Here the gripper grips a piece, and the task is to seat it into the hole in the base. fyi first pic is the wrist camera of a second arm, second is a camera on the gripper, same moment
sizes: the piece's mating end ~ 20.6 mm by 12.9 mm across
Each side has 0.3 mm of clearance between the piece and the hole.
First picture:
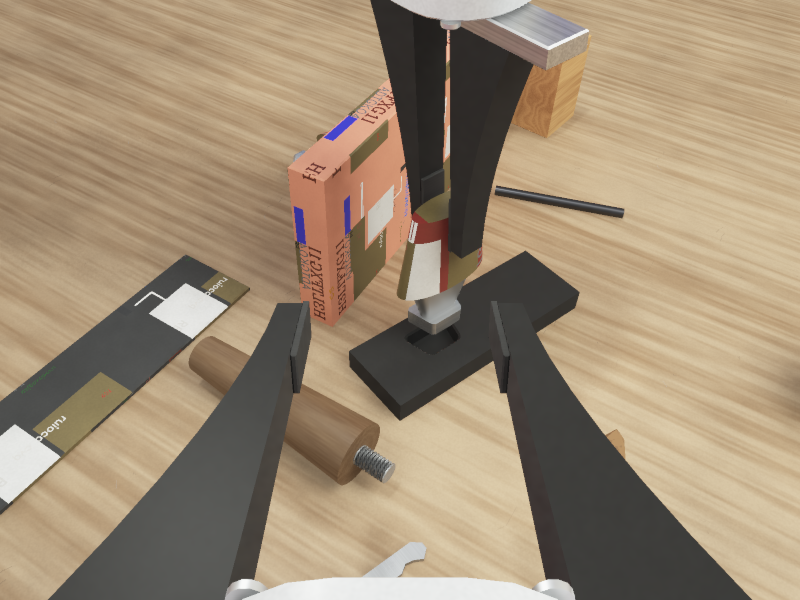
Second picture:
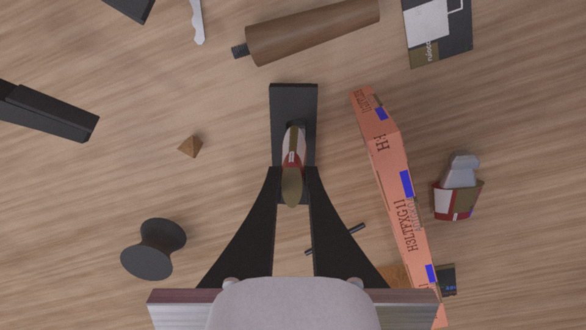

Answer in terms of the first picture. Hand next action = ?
It's lined up and straight, so slide it straight in.
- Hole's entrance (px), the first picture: (435, 335)
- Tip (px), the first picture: (435, 324)
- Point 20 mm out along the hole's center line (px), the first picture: (438, 301)
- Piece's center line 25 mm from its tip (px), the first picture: (440, 280)
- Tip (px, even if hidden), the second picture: (295, 136)
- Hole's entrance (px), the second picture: (296, 132)
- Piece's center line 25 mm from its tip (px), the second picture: (294, 152)
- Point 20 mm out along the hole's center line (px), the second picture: (295, 144)
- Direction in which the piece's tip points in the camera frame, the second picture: [0.04, -0.51, 0.86]
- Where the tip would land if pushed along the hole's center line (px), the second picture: (296, 131)
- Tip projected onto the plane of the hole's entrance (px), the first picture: (434, 335)
